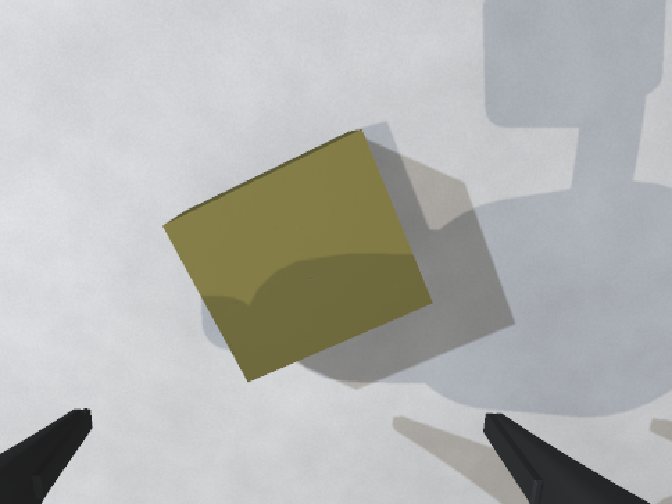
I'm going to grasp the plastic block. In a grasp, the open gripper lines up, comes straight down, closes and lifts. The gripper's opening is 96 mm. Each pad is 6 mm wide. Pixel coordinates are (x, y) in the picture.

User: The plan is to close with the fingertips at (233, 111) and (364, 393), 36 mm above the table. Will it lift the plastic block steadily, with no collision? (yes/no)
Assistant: no
